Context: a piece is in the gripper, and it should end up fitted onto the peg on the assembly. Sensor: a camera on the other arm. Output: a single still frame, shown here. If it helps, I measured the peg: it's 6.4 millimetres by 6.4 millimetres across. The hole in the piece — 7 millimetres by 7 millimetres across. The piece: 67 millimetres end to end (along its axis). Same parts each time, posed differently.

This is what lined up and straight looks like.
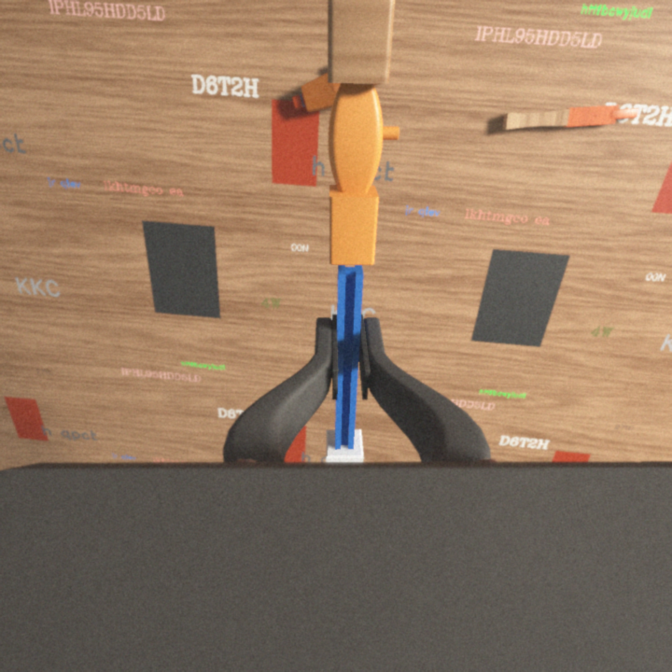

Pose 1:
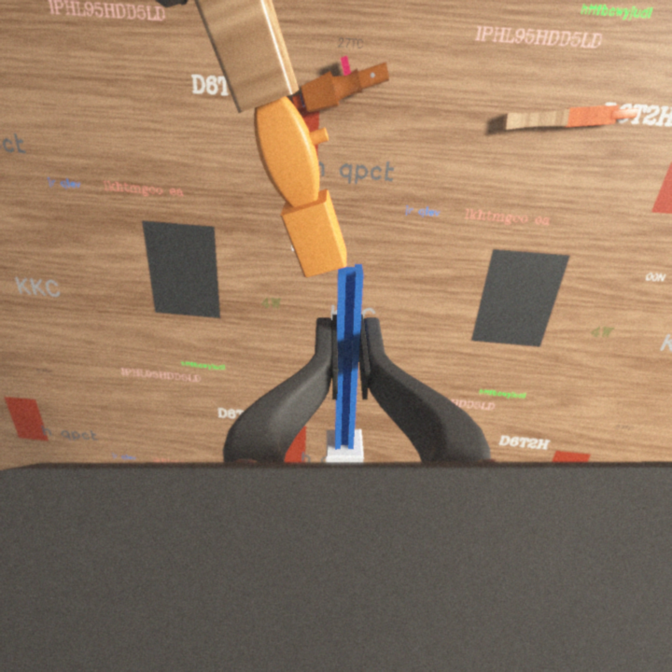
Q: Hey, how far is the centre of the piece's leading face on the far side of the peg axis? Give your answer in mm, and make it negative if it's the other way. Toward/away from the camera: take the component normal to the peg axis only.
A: -1.0
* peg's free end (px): (350, 268)
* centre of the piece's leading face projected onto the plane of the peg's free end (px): (325, 270)
